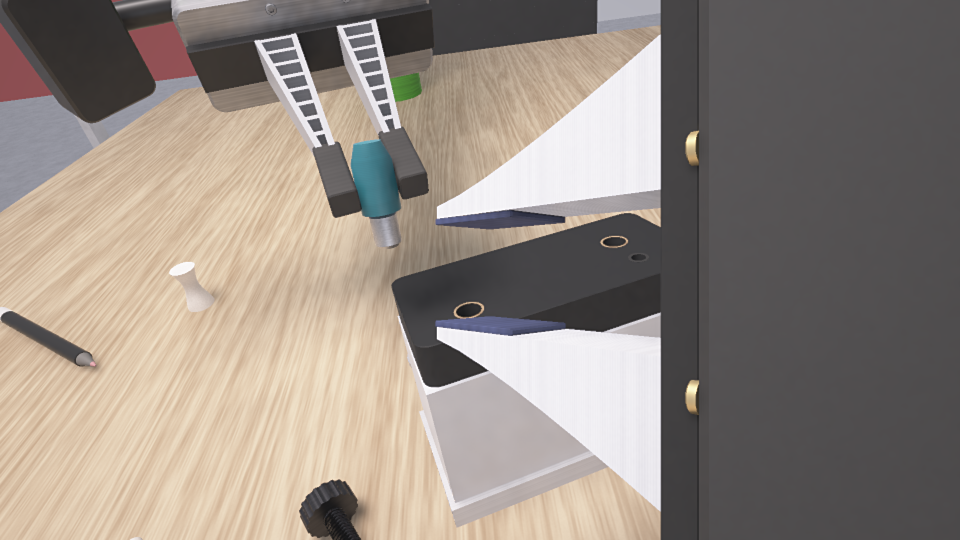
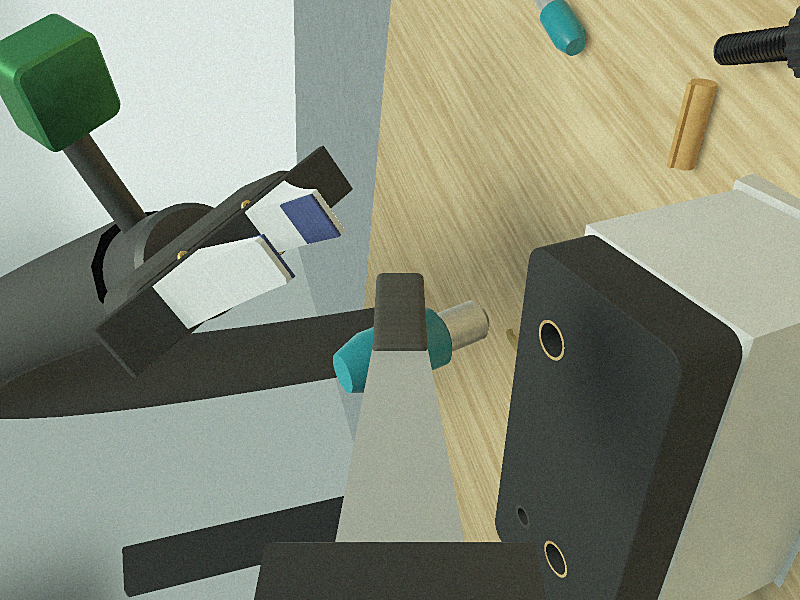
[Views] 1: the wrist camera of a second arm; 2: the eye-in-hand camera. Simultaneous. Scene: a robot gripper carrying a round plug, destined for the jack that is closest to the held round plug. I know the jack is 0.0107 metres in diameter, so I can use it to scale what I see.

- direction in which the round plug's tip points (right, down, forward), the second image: [0.86, -0.32, 0.41]
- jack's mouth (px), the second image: [551, 340]
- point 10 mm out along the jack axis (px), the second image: [523, 348]
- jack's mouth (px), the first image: [468, 310]
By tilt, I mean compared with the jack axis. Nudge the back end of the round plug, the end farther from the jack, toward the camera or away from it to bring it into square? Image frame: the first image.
Toward the camera
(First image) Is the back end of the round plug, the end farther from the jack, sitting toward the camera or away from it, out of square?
Away from it
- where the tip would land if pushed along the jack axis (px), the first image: [408, 316]
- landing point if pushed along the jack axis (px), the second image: [584, 289]
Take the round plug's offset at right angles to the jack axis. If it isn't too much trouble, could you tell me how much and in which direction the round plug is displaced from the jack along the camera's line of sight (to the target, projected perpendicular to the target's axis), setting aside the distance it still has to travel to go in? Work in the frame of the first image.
7 mm away from the camera
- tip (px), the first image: [389, 246]
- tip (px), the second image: [480, 317]
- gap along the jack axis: 32 mm
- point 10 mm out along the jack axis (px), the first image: [464, 289]
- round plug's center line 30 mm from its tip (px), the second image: [378, 359]
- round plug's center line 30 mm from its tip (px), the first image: [372, 168]
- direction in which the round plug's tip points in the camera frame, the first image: [0.14, 0.92, 0.37]
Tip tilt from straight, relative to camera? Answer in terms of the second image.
2° away from the camera.
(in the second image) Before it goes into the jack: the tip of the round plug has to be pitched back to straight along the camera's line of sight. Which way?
Toward the lens
